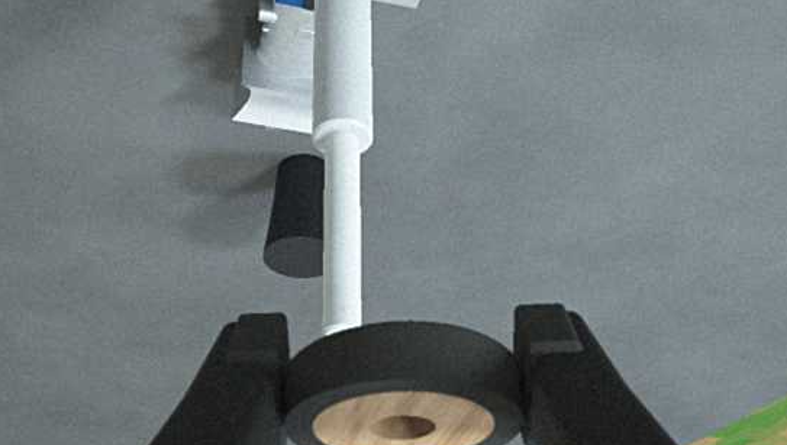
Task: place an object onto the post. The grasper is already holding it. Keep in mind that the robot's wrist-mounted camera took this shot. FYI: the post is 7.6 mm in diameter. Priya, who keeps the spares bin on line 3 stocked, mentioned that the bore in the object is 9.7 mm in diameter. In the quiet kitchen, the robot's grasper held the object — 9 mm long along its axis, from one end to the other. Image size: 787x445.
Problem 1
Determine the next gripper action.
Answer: Shift the object 10.2 mm left and 40.4 mm away from the camera. Then slide it straight on.
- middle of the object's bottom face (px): (401, 372)
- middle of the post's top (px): (341, 336)
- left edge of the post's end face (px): (326, 336)
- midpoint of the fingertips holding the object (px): (400, 357)
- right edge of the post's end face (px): (357, 336)
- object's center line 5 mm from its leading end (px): (402, 402)
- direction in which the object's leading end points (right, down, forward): [0.00, -0.90, 0.44]
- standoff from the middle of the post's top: 27.0 mm
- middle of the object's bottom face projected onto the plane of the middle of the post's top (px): (397, 221)
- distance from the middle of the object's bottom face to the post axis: 41.7 mm
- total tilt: 0°
